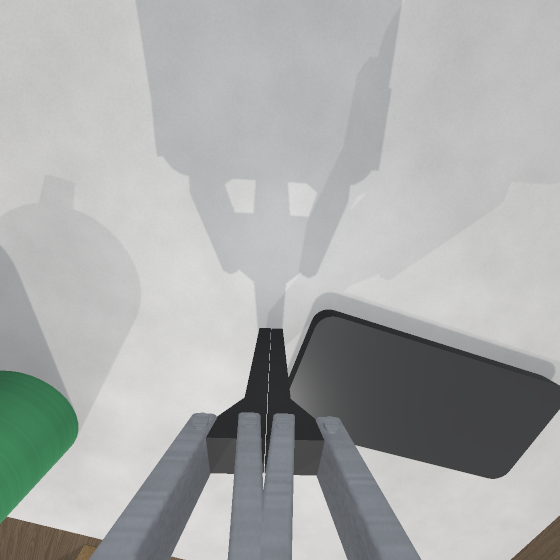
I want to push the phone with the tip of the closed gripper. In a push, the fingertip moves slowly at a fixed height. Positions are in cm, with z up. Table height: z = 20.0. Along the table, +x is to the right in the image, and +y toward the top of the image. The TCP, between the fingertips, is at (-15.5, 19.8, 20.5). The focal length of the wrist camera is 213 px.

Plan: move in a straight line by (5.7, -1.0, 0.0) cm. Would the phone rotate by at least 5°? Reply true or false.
true

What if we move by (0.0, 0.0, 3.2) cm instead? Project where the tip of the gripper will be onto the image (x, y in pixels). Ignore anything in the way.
(268, 383)
